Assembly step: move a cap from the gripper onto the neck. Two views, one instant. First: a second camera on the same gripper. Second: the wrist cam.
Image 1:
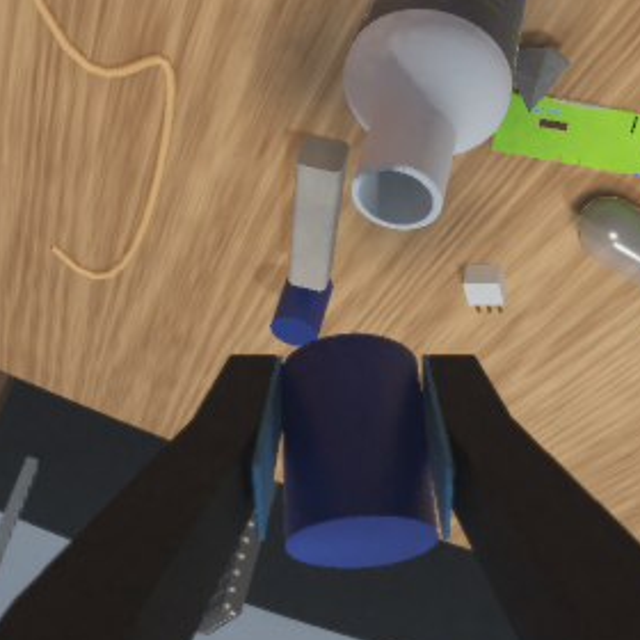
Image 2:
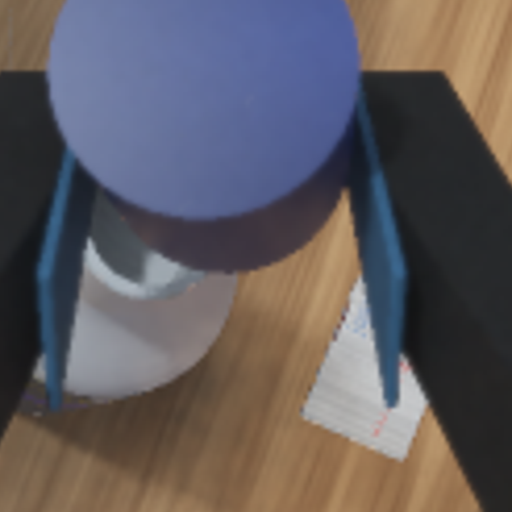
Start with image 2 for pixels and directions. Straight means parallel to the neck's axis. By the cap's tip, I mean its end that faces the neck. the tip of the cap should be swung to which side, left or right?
left

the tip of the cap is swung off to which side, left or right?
right
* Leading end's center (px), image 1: [349, 370]
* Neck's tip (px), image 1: [395, 198]
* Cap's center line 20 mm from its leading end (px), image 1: [357, 479]
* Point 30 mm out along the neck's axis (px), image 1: [362, 319]
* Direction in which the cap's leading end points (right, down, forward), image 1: [-0.09, -0.83, 0.54]
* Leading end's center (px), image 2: [226, 151]
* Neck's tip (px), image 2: [150, 222]
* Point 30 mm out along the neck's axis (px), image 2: [203, 176]
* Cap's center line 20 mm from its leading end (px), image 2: [212, 99]
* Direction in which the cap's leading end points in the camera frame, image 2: [0.01, 0.28, 0.96]
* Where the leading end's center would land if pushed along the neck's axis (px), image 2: [151, 219]
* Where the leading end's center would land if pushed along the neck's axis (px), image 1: [395, 199]
